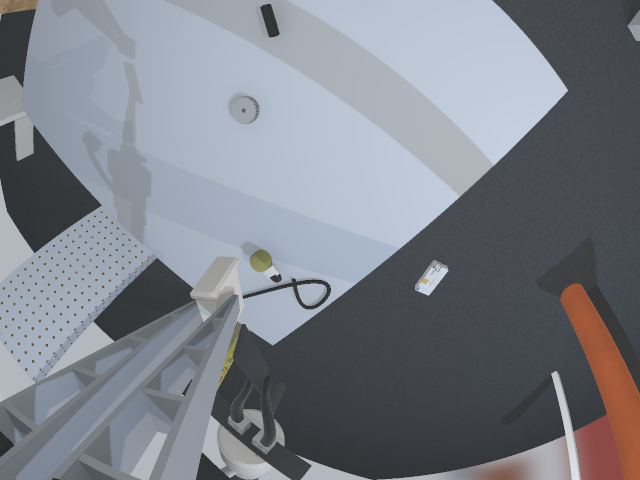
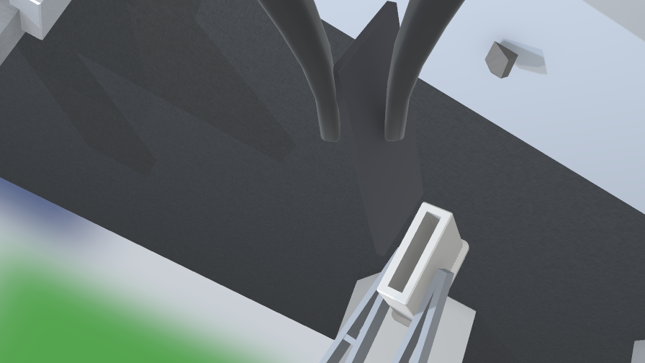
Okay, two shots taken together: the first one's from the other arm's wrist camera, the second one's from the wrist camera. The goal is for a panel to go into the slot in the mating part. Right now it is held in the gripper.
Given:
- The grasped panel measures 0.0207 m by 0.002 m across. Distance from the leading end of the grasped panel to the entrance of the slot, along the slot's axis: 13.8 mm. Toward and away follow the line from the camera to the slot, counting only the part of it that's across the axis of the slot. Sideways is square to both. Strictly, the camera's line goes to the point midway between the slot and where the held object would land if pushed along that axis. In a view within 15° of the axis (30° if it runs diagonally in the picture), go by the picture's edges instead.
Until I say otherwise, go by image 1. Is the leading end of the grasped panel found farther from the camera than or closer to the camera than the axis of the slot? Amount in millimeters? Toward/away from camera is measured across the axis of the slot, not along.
Farther, 0.5 mm
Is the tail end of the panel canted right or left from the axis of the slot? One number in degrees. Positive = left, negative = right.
-9
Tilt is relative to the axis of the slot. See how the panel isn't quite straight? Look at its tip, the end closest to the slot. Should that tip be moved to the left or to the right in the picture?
Right
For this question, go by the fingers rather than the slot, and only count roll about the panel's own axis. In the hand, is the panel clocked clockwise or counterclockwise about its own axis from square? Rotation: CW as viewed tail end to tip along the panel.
Clockwise
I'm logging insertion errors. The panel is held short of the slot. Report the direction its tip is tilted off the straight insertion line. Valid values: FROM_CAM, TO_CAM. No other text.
TO_CAM
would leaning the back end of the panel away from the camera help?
no
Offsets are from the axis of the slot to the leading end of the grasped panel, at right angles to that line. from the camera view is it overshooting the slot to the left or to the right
to the right
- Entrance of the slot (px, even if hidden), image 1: x=228, y=322
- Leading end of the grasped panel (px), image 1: x=238, y=340
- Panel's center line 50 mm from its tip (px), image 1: x=262, y=377
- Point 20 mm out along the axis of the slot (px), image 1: x=236, y=350
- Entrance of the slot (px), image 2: x=414, y=251
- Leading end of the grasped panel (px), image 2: x=400, y=223
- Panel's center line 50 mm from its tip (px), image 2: x=370, y=69
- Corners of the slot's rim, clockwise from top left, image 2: x=426, y=211, x=441, y=217, x=402, y=293, x=387, y=286
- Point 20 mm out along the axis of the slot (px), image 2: x=399, y=223
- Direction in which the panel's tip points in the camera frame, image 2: [0.21, 0.63, 0.75]
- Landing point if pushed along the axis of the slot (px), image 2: x=411, y=242
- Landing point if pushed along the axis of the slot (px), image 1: x=233, y=320
